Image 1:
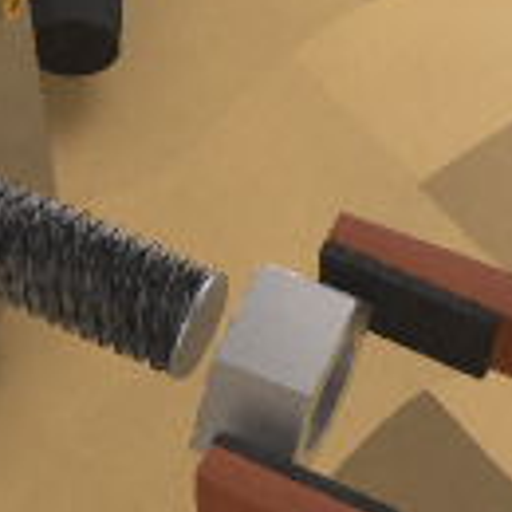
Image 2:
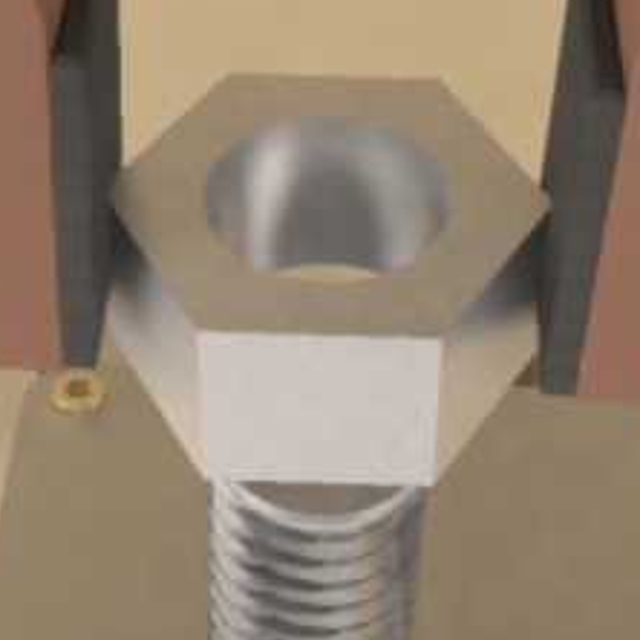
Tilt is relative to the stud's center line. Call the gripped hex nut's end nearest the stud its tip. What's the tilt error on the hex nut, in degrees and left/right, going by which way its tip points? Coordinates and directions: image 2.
2° right
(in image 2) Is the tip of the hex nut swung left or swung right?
It's swung right.
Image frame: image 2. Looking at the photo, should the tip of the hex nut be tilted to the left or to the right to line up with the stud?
To the left.
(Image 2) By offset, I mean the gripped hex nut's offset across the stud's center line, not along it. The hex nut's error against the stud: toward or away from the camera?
Away
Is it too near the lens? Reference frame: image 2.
No
